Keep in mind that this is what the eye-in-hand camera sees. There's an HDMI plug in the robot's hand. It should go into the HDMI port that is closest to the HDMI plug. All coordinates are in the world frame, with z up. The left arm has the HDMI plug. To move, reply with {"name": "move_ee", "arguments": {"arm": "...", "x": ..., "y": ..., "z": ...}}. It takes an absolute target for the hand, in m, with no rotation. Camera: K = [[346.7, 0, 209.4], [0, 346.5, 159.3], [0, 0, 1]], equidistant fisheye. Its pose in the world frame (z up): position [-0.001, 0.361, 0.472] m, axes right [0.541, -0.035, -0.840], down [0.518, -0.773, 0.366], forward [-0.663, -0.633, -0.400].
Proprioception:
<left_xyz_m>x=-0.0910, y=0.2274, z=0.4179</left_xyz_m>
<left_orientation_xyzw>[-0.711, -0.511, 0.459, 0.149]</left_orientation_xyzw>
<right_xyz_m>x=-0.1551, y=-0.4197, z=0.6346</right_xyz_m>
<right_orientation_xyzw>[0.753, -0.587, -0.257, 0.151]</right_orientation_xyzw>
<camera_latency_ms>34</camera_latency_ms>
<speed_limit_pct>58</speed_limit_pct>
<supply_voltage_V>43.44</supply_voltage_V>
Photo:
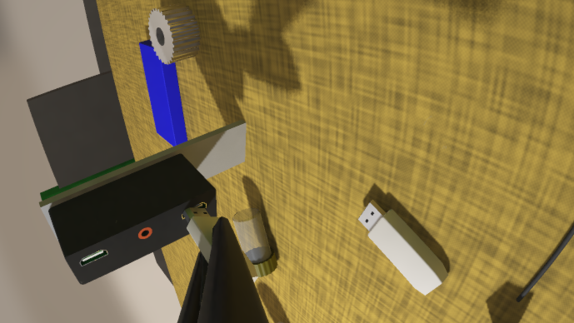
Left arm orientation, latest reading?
[-0.711, -0.511, 0.459, 0.149]

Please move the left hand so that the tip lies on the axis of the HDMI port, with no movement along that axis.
{"name": "move_ee", "arguments": {"arm": "left", "x": -0.0910, "y": 0.2274, "z": 0.4179}}
